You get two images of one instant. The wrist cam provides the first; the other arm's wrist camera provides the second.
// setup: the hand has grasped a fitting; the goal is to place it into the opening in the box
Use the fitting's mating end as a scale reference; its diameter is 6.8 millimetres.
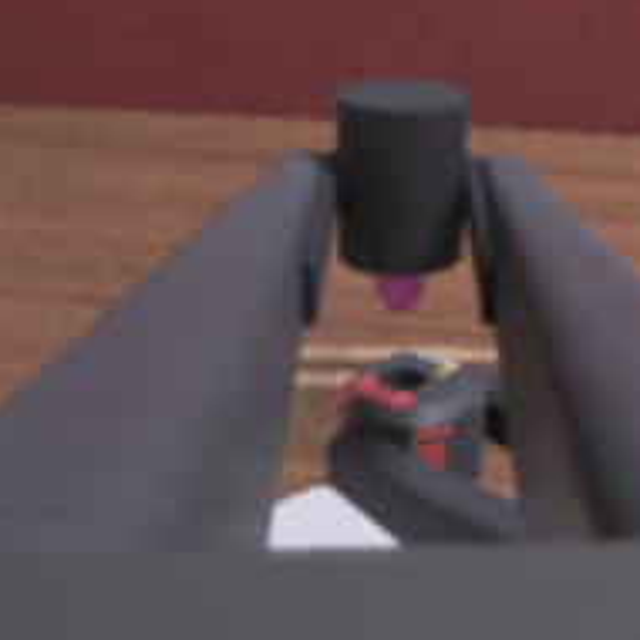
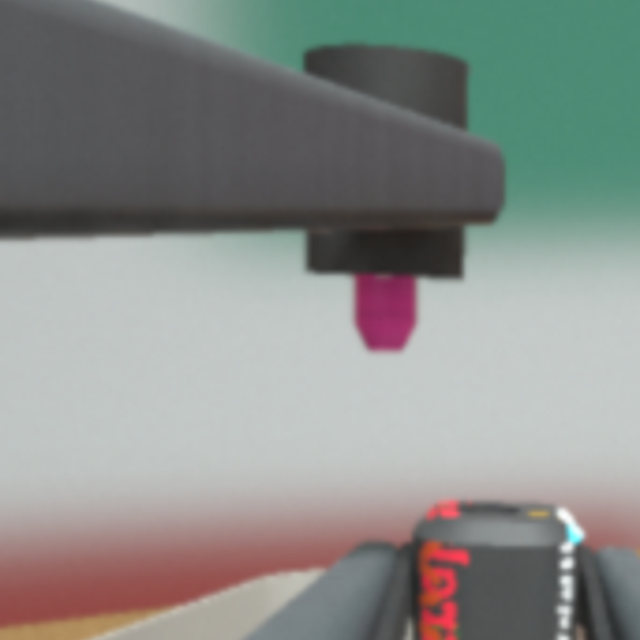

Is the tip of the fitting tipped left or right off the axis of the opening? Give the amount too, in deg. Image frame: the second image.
0.3° left
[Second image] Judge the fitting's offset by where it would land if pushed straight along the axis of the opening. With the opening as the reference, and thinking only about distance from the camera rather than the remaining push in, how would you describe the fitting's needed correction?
Further from the camera
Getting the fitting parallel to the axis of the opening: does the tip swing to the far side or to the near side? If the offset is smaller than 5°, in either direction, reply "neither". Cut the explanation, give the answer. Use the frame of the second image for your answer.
neither
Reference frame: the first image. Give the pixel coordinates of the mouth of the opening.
(401, 378)
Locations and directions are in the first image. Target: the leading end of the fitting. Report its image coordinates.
(399, 307)
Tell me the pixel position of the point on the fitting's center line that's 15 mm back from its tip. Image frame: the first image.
(400, 202)
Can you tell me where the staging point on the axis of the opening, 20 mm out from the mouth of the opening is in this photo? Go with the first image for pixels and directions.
(403, 255)
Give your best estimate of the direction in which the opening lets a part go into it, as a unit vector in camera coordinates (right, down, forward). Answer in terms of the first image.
[-0.04, 0.94, 0.33]
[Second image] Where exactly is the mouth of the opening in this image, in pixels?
(488, 509)
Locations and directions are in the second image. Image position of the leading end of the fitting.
(384, 351)
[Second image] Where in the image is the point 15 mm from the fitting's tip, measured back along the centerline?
(385, 206)
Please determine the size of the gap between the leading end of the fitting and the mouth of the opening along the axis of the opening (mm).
18.2
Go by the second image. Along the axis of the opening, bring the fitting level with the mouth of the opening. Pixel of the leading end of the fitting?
(383, 518)
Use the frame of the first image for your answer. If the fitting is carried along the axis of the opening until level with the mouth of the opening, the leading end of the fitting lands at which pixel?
(397, 426)
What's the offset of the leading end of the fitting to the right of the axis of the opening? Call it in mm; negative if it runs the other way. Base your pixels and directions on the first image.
-0.5
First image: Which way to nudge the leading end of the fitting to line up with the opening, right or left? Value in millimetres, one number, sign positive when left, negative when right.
-0.5
